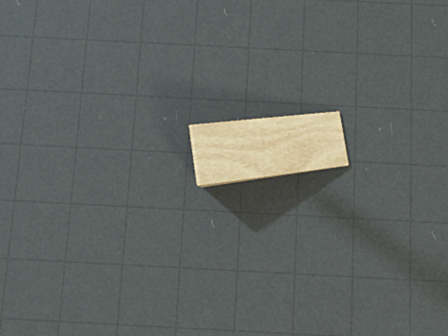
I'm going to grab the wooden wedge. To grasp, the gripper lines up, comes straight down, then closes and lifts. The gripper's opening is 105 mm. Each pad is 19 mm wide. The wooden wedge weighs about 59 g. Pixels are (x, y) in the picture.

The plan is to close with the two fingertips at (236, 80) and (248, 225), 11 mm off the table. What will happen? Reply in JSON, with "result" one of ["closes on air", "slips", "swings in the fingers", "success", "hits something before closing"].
{"result": "success"}
